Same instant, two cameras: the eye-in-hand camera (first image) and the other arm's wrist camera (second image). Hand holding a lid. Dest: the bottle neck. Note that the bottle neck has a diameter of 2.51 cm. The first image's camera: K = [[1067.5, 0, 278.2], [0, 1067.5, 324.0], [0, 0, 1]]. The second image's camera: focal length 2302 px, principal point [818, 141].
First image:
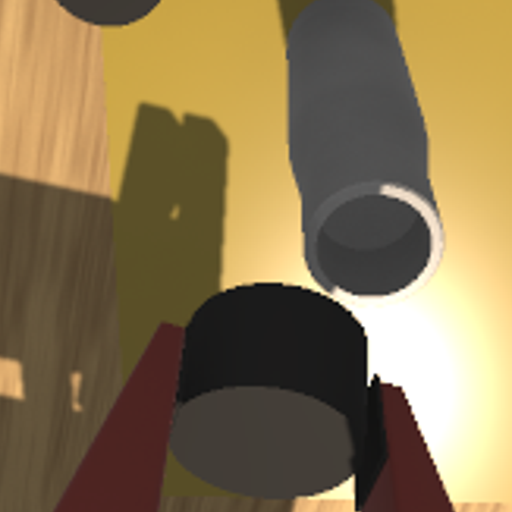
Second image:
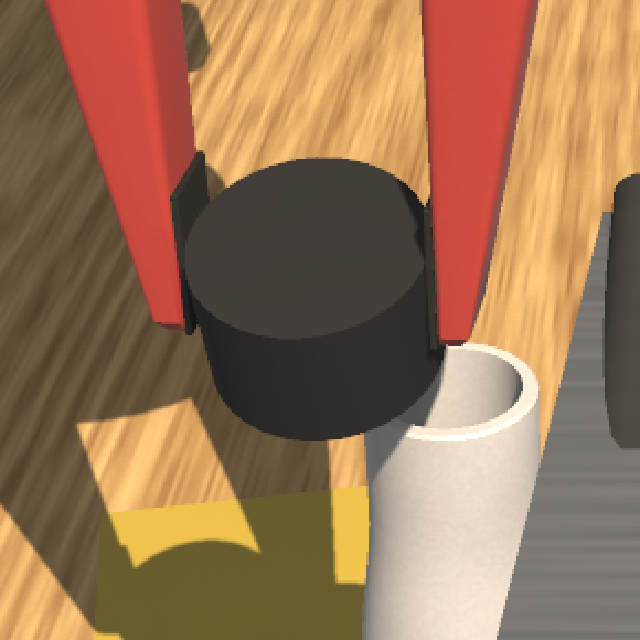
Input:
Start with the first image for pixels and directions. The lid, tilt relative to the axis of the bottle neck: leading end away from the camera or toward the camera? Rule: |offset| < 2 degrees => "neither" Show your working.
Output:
Leading end at [277, 343]
20 mm back along its center line: [265, 441]
If it were straight, that would be at [277, 415]
The difference has a component of 29.4 px away from the camera
At about 5.12 px/mm, that's 29.4 / 5.12 = 5.7 mm
Its tail end leans asin(5.7 / 20) = 17° that way, so its leading end points toward the camera
Answer: Toward
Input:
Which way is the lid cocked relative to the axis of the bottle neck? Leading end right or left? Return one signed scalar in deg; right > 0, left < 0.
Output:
7
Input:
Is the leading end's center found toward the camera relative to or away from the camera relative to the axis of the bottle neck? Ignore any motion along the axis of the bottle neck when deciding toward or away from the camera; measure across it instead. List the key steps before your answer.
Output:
The first image: leading end at [277, 343], bottle neck at [373, 247]
The second image: leading end at [329, 349], bottle neck at [450, 387]
Let g be the gap along the axis, d the offset away from the first image's camera, and s the offset to the right in the first image
s ≈ -17.8 mm
In the first image it looks 13.5 mm out along the axis: 0.48 g + 0.88 d + 0.09 s = 13.5
In the second image it looks 6.0 mm out along the axis: 0.83 g - 0.54 d + 0.1 s = 6.0
Solving: g = 15.2 mm, d = 8.9 mm
Answer: Away
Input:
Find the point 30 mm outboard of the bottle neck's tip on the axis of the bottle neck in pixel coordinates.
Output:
[388, 339]
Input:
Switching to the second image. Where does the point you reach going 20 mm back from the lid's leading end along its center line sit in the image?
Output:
[309, 249]
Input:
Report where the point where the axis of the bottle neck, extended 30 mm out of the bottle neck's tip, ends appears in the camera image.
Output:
[442, 203]
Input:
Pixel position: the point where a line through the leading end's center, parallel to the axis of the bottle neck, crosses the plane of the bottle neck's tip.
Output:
[336, 443]
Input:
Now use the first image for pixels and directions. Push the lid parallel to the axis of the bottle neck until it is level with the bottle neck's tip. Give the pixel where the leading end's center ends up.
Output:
[278, 298]
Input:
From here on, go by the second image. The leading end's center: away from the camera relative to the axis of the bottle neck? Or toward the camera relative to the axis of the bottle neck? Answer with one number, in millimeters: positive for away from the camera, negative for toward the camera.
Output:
-11.6
